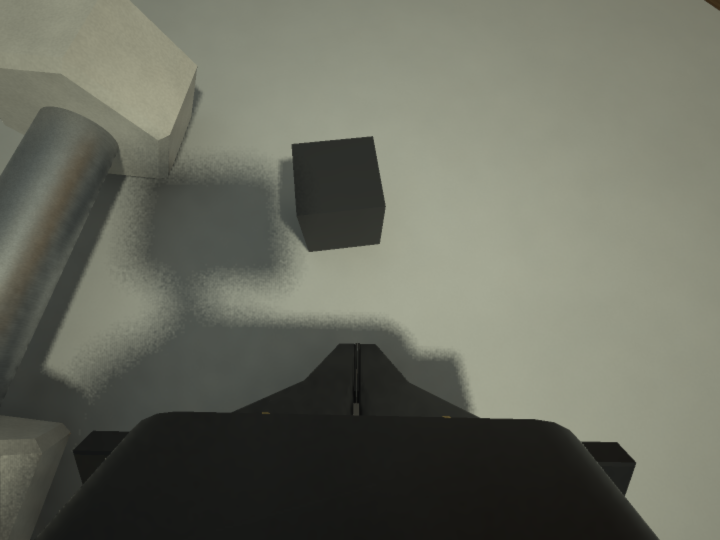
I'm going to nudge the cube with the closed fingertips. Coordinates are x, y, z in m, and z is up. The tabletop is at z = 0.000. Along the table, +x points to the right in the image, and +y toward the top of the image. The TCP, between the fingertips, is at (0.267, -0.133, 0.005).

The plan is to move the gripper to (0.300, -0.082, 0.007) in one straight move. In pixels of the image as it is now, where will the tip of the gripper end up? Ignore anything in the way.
(438, 219)

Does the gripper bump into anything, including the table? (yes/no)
no
